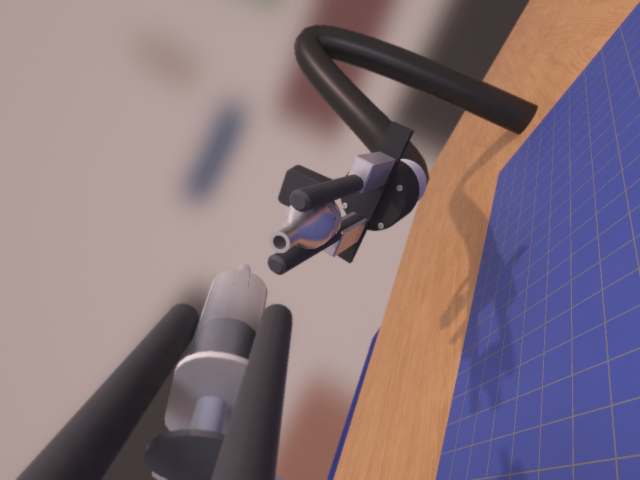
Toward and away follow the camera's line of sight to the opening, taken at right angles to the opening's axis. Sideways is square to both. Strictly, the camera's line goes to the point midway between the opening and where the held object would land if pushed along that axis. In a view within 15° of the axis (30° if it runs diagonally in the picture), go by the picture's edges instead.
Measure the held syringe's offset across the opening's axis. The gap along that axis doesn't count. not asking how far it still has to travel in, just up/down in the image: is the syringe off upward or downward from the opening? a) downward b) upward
a
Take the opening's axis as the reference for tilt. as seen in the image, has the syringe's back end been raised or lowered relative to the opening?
it's been lowered.
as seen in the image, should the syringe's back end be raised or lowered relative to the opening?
it should be raised.
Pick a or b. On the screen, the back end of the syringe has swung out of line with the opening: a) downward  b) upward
a
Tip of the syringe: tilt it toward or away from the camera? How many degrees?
Toward, 8°
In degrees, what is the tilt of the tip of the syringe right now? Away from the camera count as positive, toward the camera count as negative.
+8°
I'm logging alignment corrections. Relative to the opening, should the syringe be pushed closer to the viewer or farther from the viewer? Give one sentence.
It should be pushed closer to the viewer.
